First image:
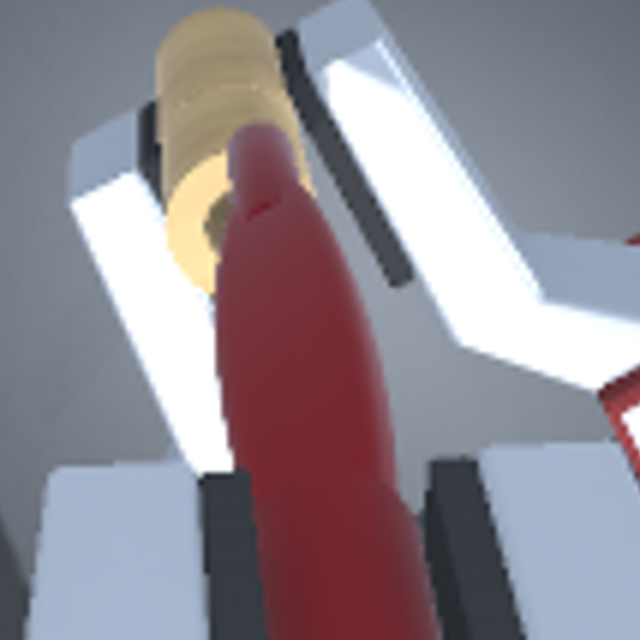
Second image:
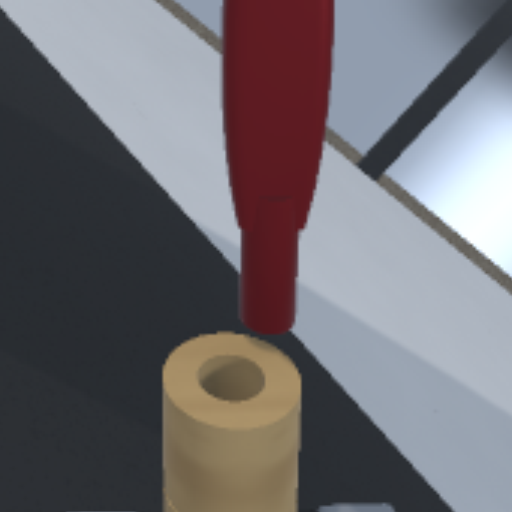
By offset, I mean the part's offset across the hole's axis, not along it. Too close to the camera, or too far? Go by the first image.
Too close.
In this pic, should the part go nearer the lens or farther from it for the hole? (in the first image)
Farther
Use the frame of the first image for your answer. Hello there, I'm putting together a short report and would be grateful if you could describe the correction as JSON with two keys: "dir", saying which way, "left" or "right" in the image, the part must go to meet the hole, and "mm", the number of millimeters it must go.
{"dir": "left", "mm": 2}
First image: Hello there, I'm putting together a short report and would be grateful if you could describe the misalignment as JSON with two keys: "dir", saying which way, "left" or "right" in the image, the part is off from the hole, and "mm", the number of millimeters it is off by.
{"dir": "right", "mm": 2}
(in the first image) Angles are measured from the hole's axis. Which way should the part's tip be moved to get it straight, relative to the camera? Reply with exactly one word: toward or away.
toward
